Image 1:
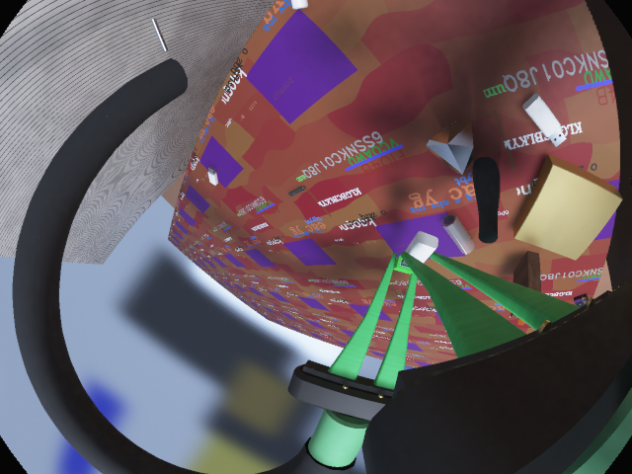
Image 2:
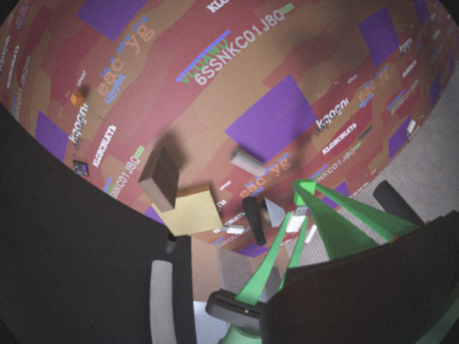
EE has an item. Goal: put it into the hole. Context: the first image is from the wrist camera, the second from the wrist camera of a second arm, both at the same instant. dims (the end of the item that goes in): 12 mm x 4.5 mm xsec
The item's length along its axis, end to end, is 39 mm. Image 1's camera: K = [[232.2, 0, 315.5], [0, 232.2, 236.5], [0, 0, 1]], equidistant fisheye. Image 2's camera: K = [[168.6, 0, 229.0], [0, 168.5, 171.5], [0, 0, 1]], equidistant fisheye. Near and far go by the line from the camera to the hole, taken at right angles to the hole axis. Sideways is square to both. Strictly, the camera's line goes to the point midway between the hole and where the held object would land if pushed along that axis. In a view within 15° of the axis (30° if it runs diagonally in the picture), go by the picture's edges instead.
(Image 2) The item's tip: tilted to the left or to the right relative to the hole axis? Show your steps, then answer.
Tip at [302, 205]
30 mm back along its center line: [293, 223]
If it were straight, that would be at [297, 229]
The difference has a component of 5.2 px to the left
At about 0.86 px/mm, that's 5.2 / 0.86 = 6.0 mm
Its rear end leans asin(6.0 / 30) = 12° that way, so its tip points to the right
Final answer: Right
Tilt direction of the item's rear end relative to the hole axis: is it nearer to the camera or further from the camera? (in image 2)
Further
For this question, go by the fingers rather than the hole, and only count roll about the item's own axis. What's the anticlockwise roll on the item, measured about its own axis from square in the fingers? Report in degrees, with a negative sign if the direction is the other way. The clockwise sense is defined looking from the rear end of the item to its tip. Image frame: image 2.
-24
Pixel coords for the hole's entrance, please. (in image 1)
[408, 263]
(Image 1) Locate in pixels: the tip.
[408, 263]
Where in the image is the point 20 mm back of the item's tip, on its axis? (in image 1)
[417, 252]
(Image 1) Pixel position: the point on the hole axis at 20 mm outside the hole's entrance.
[413, 261]
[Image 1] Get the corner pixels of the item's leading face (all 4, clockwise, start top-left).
[402, 258], [416, 263], [415, 268], [401, 263]
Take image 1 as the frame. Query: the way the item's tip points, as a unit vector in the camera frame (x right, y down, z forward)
[0.01, 0.51, 0.86]
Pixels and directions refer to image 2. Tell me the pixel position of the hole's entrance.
[302, 202]
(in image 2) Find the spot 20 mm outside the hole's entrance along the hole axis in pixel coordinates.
[299, 219]
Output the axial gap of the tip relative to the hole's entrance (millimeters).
3.5 mm
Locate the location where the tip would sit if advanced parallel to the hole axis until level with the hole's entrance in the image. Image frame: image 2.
[303, 202]
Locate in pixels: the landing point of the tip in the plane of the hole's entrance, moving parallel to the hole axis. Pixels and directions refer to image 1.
[408, 263]
